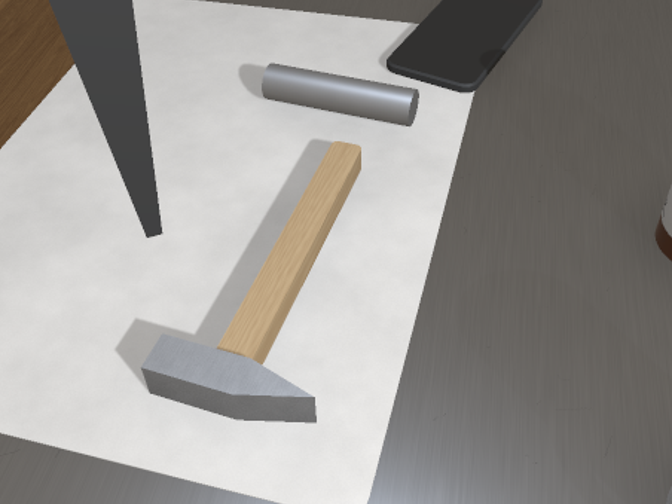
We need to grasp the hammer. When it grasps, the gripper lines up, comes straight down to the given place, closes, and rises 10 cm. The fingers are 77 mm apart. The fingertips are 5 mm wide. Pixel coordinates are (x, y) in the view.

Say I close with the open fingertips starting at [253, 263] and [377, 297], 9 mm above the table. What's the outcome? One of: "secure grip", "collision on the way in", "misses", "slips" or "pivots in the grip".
pivots in the grip
